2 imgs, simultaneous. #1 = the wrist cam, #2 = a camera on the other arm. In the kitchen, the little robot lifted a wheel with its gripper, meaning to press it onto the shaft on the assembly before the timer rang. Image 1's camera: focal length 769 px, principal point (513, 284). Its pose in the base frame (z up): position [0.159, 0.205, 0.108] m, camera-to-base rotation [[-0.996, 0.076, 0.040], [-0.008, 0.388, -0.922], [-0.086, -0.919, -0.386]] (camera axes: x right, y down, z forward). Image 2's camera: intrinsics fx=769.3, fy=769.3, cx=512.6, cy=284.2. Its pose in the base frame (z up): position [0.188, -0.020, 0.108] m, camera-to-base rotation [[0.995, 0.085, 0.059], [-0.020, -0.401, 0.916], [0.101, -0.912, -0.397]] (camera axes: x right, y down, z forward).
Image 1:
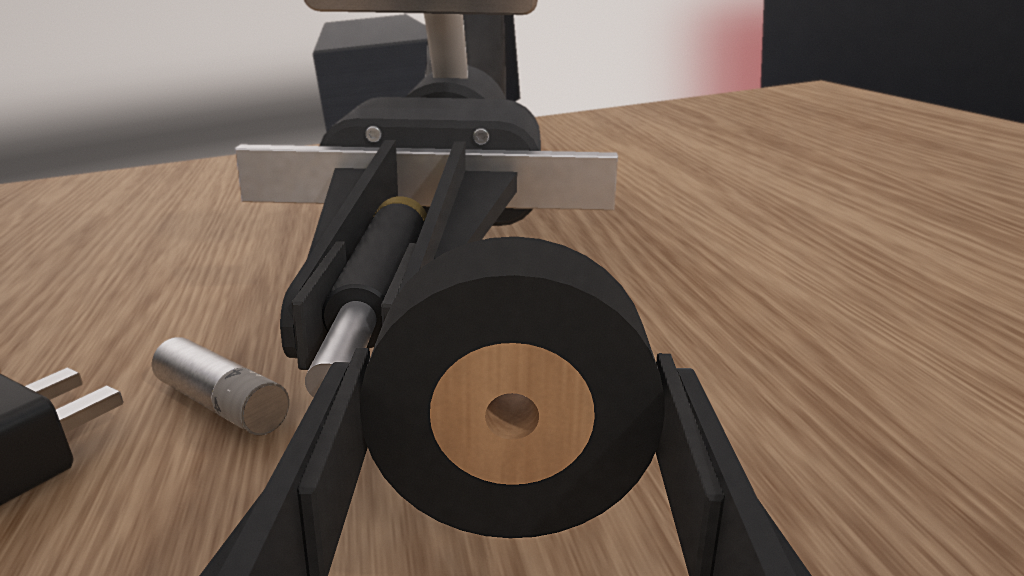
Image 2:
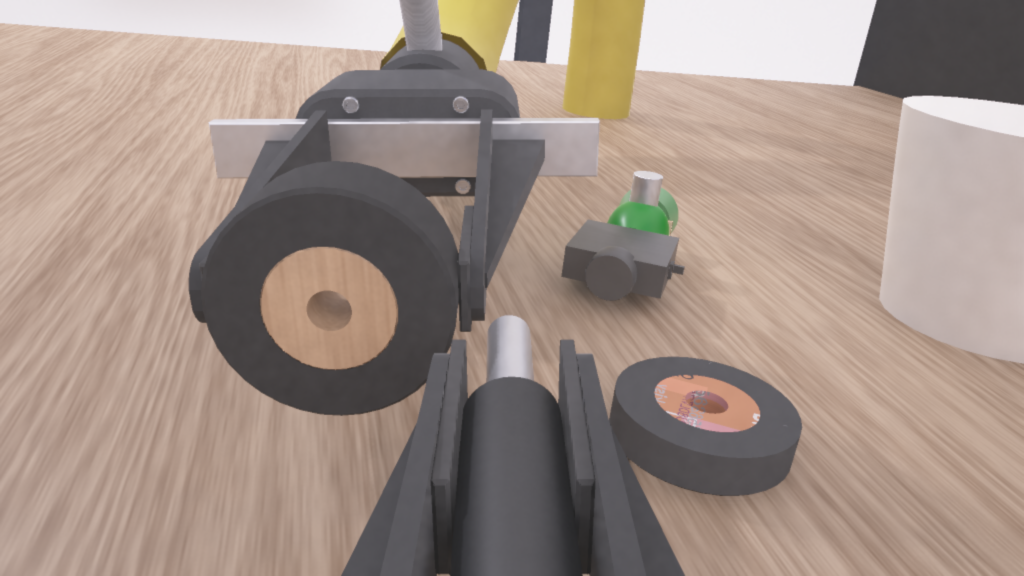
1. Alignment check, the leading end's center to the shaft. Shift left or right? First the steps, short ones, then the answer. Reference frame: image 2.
Leading end at (329, 311), shaft at (508, 334)
Gap along the axis ≈ 0.1 mm
Pushed straight on, it lands at (329, 311)
Its miss has a component of 180.8 px left
Scale that way ≈ 5.95 px/mm
Offset = 180.8 / 5.95 = 30.4 mm
Answer: right
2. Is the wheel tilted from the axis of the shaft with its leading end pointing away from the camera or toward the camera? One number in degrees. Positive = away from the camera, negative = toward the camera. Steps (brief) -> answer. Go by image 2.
Leading end at (329, 311)
10 mm back along its center line: (340, 286)
If it were straight, that would be at (340, 286)
The difference has a component of 0.0 px away from the camera
At about 5.02 px/mm, that's 0.0 / 5.02 = 0.0 mm
Its back end leans asin(0.0 / 10) = 0° that way
Answer: 0
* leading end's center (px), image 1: (513, 361)
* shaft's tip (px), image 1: (327, 383)
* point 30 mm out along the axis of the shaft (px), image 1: (272, 501)
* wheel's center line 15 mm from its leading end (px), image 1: (512, 411)
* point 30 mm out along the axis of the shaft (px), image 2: (506, 266)
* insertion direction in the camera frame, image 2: [0.02, 0.41, -0.91]
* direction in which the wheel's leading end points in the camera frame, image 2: [0.02, 0.41, -0.91]
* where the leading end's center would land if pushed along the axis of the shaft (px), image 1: (513, 360)
